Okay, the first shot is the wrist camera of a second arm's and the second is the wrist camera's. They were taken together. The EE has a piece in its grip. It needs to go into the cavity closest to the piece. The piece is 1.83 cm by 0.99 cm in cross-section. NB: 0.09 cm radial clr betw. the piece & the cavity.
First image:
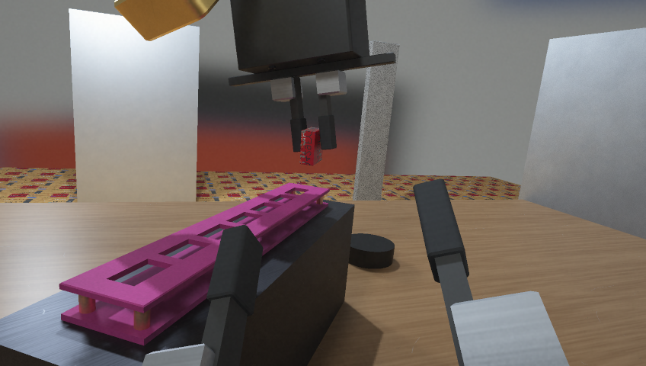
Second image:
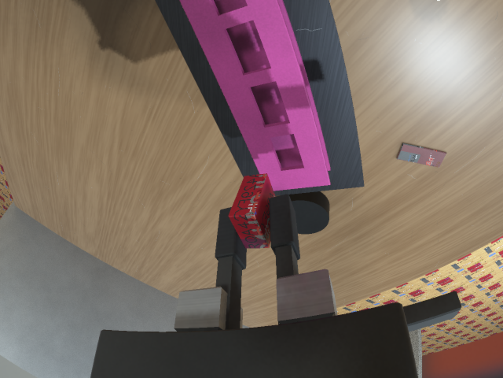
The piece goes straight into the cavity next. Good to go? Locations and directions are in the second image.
No. Tilt the piece's back end 2° right and 5° to the far side, pivoting on its leading end. Move the piece 7 mm right and 5 mm to the near side. Then guide it straight in.
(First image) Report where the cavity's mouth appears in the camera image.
(297, 191)
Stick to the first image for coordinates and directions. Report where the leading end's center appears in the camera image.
(311, 162)
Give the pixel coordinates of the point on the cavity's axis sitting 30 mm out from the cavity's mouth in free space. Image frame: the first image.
(300, 149)
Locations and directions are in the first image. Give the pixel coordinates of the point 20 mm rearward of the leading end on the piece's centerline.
(312, 134)
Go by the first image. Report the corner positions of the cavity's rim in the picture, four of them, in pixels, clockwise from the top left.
(284, 192), (294, 187), (309, 189), (299, 195)
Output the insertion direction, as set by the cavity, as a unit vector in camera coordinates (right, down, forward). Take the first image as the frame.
[-0.09, 0.97, 0.21]
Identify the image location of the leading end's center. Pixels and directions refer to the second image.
(262, 191)
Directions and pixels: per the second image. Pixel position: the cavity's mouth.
(287, 153)
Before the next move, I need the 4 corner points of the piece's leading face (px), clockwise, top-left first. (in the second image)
(244, 175), (267, 172), (279, 206), (257, 207)
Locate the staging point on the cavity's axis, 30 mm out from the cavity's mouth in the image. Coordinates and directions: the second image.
(278, 201)
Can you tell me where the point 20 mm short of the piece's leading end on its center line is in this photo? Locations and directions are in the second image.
(251, 226)
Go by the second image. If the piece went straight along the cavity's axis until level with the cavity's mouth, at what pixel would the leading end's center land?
(270, 157)
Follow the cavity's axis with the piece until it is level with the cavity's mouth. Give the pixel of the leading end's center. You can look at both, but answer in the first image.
(308, 192)
